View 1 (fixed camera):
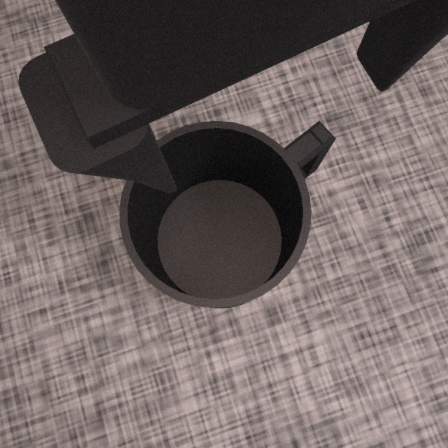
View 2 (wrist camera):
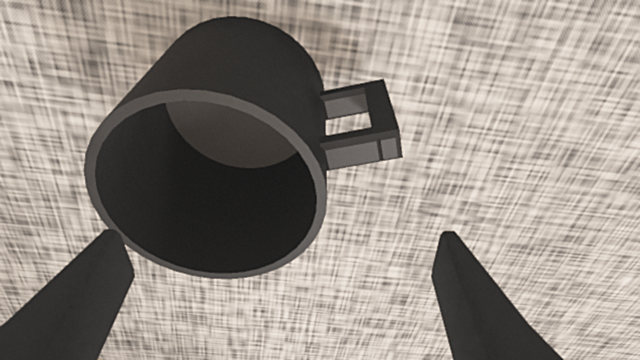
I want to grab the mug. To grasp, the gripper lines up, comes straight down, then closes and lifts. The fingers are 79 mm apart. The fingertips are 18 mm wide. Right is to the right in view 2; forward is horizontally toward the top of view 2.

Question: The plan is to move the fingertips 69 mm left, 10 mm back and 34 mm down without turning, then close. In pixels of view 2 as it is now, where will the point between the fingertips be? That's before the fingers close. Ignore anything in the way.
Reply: [87, 199]

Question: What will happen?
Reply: The fingers miss it, and close on air.

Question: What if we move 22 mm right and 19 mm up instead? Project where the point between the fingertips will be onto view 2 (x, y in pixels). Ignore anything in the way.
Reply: [376, 317]

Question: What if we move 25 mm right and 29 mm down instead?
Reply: [369, 184]

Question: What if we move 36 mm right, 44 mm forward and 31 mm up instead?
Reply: [513, 191]

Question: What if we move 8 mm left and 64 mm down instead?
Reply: [274, 131]
